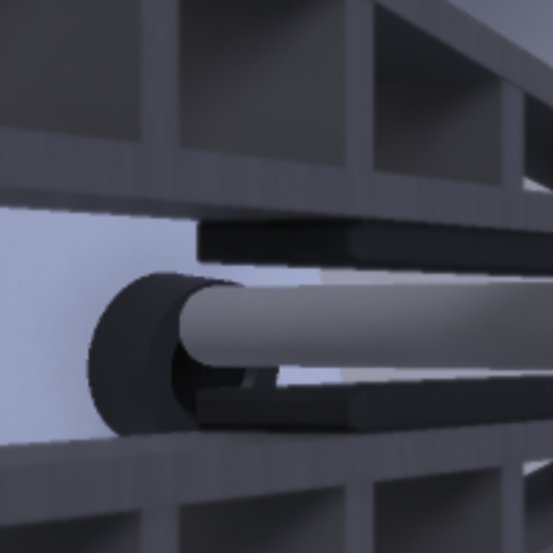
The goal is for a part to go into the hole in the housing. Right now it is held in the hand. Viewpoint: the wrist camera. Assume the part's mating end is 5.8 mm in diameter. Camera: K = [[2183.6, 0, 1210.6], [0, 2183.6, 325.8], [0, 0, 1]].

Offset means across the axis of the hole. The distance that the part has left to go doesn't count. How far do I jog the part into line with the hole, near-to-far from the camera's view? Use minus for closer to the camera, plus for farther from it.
+7 mm

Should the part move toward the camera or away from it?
away

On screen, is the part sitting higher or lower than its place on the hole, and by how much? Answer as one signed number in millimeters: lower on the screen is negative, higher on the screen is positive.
+3 mm

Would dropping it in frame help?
Yes

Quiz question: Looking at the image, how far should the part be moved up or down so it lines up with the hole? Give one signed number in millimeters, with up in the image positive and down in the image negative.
-3 mm

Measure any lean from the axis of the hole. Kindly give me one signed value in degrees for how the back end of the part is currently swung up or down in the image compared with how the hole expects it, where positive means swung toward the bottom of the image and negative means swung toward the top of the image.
-5°

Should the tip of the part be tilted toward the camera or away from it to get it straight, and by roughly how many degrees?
Toward the camera, 12°

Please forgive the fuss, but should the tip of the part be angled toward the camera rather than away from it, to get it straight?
Yes

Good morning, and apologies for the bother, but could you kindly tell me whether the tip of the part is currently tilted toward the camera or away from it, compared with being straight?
Away
